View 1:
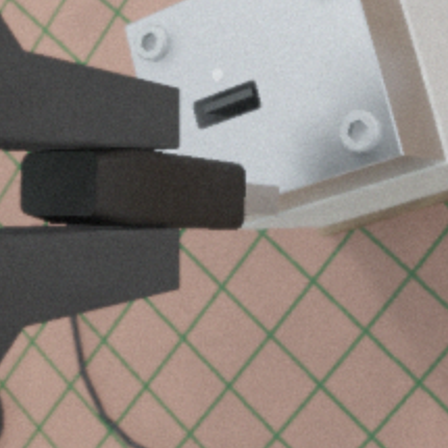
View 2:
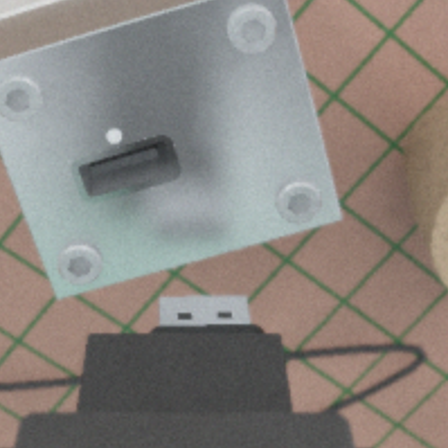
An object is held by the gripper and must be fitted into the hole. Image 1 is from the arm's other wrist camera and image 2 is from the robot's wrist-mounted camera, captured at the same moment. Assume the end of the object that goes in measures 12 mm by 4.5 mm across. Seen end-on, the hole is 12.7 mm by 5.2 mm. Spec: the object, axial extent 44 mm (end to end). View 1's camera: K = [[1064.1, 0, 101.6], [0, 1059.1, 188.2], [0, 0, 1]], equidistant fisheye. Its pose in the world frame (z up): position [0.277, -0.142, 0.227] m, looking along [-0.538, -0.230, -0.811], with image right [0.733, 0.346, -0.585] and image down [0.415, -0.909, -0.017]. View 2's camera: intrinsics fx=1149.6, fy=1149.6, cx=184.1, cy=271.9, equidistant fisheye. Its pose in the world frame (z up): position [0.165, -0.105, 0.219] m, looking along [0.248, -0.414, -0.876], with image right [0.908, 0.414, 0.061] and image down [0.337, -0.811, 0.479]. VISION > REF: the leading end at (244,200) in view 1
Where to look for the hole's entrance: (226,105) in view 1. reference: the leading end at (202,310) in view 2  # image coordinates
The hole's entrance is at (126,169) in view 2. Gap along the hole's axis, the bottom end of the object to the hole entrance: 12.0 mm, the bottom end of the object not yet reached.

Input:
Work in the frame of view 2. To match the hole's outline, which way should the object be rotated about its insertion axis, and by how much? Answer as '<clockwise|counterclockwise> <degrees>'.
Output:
counterclockwise 16
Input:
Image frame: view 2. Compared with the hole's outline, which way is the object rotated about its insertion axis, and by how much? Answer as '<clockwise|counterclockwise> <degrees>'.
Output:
clockwise 16
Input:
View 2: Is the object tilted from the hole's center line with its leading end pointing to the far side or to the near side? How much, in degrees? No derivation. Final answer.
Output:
2° to the far side
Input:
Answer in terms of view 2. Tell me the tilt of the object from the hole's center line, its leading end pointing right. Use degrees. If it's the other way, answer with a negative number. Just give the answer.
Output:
2
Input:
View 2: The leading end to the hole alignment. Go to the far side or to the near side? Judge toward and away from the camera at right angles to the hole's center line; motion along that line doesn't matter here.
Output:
Near side
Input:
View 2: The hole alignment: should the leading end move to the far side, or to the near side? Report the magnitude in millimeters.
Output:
17 mm to the near side
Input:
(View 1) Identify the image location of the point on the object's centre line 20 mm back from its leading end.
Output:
(171,193)
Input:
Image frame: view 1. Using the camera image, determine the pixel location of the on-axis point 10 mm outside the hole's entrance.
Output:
(195,99)
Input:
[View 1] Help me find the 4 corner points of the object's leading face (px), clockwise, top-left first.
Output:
(211,185), (279,185), (279,215), (210,214)
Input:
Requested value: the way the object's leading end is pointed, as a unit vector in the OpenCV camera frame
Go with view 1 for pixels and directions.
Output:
[0.61, 0.05, 0.79]
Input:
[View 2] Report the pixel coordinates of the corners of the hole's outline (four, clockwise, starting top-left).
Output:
(77,166), (164,140), (174,173), (88,198)
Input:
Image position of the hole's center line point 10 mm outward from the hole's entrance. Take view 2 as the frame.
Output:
(127,200)
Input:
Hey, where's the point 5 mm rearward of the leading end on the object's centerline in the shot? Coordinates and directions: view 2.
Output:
(204,327)
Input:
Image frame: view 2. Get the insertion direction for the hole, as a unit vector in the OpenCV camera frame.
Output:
[-0.06, -0.48, 0.88]
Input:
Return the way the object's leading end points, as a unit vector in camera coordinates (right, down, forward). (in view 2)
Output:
[-0.03, -0.45, 0.89]
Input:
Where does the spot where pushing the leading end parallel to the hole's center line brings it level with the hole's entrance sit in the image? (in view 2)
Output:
(196,268)
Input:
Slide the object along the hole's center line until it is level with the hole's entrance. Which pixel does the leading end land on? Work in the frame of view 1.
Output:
(279,200)
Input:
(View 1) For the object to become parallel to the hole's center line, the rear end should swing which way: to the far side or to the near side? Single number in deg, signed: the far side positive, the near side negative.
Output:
-2
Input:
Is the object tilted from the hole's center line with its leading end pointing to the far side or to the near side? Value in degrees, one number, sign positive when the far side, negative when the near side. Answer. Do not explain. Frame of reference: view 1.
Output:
-2
